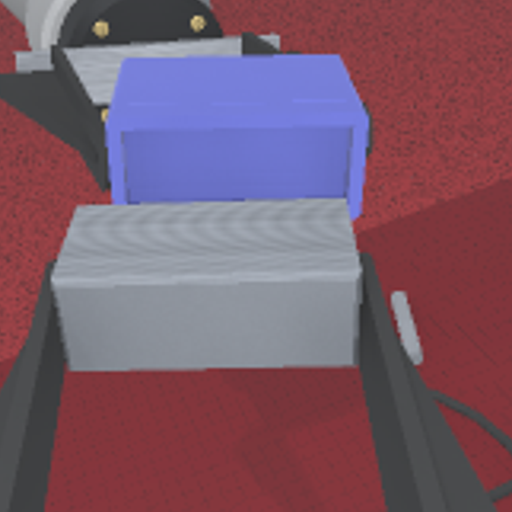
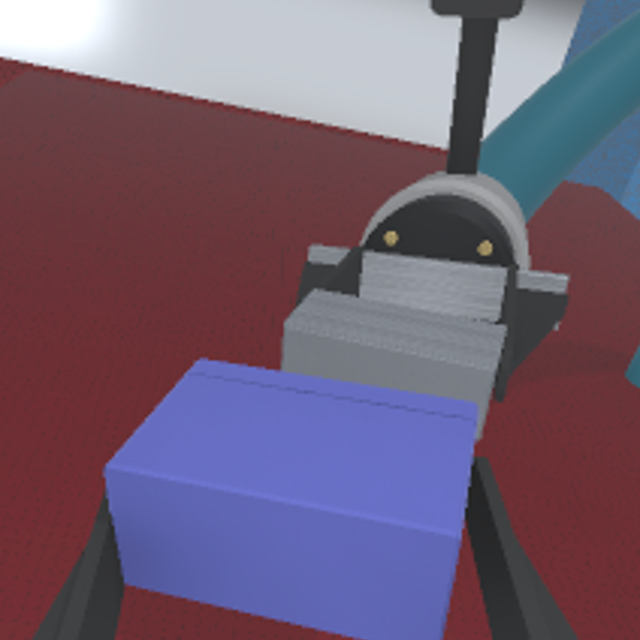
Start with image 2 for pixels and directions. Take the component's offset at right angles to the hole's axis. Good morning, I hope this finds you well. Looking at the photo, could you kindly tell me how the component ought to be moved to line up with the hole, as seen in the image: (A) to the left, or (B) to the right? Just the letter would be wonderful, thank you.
A
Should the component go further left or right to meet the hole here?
left
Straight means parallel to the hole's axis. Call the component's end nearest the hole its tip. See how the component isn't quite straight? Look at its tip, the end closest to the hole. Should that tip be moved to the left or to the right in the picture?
Right
